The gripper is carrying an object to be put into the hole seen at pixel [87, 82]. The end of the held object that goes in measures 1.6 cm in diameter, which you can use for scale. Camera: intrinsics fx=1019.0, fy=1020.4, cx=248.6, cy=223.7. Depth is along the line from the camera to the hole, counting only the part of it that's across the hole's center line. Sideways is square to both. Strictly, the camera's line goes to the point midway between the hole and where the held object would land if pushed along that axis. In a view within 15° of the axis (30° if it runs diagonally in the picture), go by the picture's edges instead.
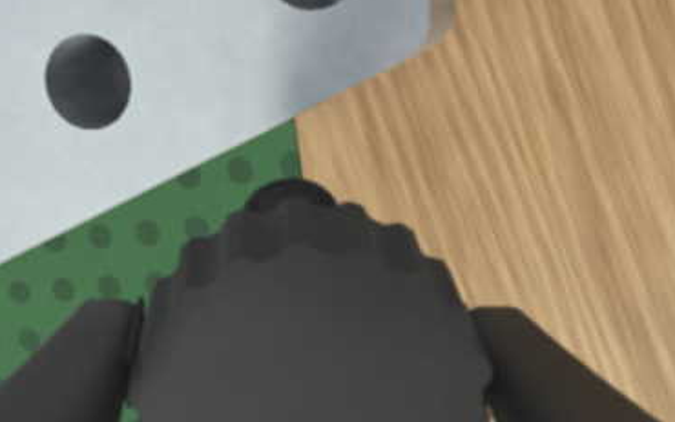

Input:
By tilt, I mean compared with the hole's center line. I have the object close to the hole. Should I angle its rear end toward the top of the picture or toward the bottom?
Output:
Top

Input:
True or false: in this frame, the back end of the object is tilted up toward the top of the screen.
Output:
False

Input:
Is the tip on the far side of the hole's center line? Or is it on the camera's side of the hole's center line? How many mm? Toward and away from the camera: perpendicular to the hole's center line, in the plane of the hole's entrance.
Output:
camera's side, 28 mm

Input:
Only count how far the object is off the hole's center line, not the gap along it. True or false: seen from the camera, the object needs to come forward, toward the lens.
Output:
False

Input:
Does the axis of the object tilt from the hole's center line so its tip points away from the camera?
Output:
yes

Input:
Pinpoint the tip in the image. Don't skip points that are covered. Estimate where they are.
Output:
(291, 224)

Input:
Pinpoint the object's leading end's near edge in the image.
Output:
(334, 202)

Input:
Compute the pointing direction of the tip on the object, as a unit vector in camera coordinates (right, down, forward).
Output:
[0.00, -0.40, 0.92]

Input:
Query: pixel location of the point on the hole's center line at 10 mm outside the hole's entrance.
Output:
(58, 89)

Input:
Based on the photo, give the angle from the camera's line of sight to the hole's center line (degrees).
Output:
28 degrees

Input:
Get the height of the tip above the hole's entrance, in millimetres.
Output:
14 mm

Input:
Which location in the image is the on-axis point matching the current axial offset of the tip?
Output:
(46, 92)

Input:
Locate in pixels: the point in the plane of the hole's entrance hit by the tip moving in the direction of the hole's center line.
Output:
(315, 203)

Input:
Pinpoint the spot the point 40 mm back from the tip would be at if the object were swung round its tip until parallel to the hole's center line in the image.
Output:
(193, 308)
